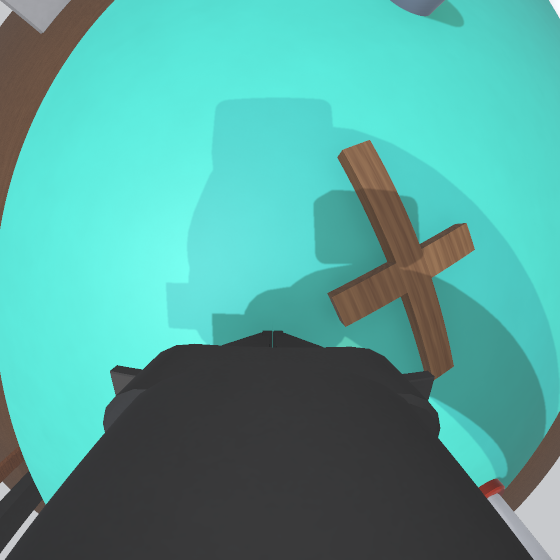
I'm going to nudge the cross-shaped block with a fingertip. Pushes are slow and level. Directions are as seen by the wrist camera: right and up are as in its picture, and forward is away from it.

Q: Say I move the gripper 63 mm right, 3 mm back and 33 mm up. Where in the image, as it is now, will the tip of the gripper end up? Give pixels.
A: [385, 285]

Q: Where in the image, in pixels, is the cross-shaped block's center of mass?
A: [409, 269]

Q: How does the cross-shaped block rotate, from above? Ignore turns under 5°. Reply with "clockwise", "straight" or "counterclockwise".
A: straight

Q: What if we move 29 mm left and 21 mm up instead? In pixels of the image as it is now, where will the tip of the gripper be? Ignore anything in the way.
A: [219, 306]

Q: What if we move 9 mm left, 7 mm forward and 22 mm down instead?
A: [258, 377]
